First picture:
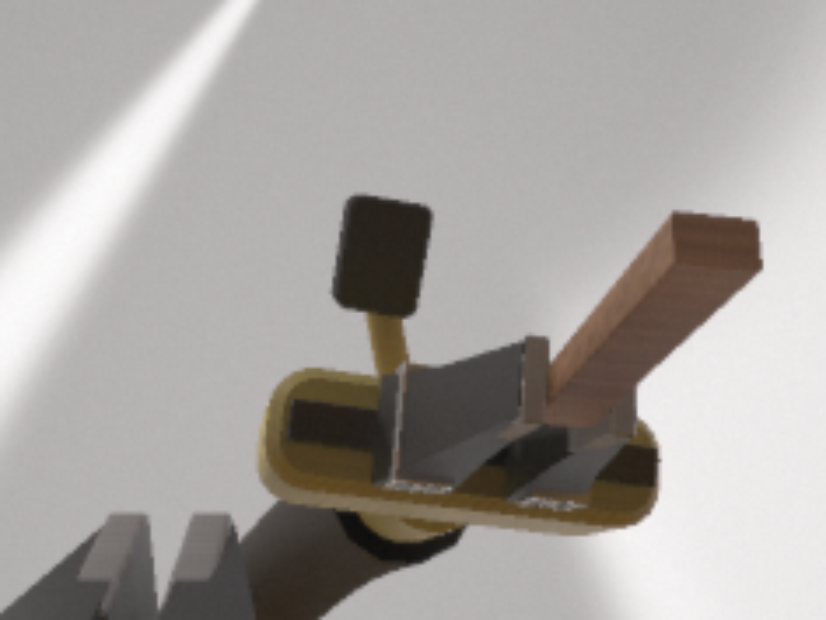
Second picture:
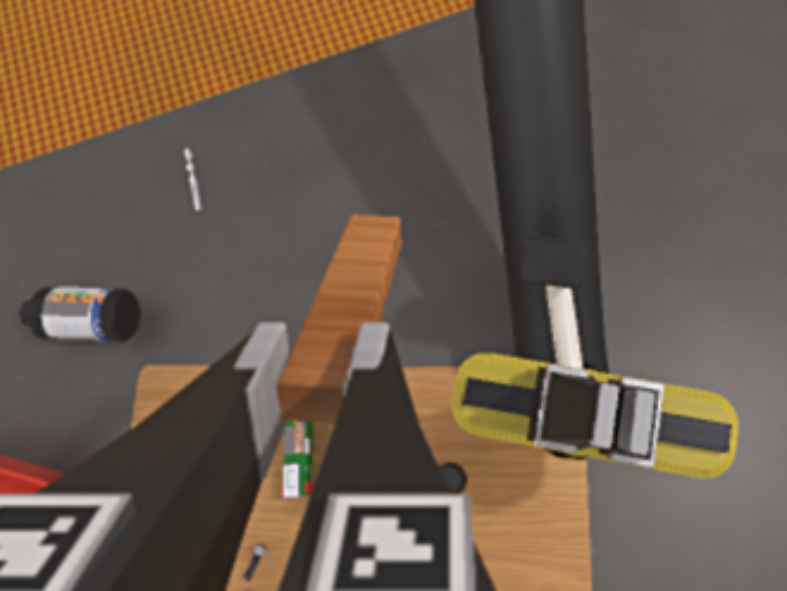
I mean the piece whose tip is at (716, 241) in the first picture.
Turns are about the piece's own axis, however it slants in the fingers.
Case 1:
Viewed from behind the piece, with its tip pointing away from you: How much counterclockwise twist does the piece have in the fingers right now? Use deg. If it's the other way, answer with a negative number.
-2
